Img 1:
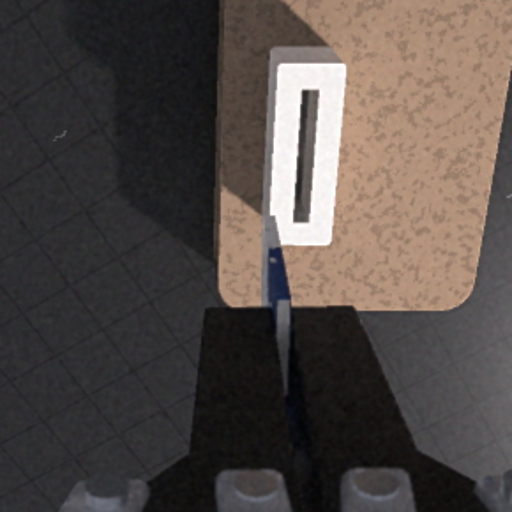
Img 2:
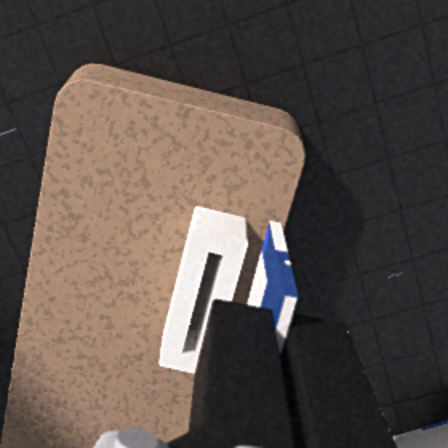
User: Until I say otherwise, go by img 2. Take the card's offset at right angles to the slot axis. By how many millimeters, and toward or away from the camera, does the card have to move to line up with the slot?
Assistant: 13.8 mm away from the camera.
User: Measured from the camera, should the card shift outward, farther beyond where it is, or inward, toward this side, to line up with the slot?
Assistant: Outward
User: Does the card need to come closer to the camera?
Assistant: No.
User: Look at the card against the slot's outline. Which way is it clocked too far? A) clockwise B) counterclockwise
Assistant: B
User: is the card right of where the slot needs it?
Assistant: yes
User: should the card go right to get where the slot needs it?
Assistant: no
